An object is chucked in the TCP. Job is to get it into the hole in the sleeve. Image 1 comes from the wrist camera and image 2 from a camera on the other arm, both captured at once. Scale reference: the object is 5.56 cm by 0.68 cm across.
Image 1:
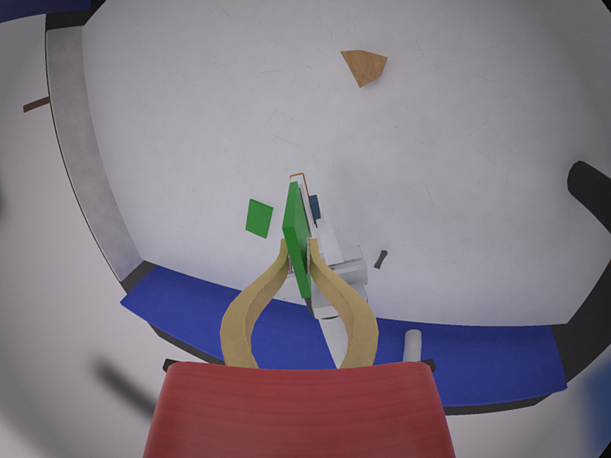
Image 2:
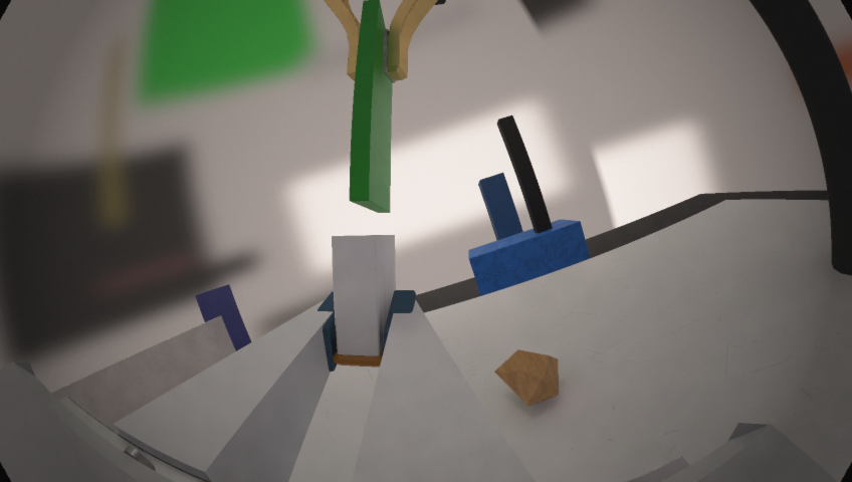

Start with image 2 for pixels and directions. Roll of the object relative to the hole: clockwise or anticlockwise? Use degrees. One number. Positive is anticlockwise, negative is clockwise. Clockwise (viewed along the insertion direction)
-2
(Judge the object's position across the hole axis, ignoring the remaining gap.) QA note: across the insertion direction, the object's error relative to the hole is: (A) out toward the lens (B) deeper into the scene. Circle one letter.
B
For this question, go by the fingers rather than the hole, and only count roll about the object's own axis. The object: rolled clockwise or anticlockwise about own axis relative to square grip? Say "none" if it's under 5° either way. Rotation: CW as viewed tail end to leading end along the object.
anticlockwise
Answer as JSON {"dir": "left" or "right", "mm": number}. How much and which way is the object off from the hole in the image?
{"dir": "right", "mm": 1}
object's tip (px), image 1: (300, 209)
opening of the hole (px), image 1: (302, 214)
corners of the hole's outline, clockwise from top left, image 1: (292, 189), (299, 187), (312, 237), (305, 238)
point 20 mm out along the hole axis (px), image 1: (302, 223)
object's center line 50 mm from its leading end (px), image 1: (299, 236)
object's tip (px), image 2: (374, 208)
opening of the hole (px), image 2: (371, 235)
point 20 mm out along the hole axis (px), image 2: (371, 183)
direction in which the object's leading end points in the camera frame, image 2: [0.01, 1.00, 0.02]
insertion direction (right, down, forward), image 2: [0.01, 1.00, 0.02]
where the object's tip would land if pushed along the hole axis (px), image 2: (374, 235)
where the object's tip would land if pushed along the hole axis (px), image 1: (300, 205)
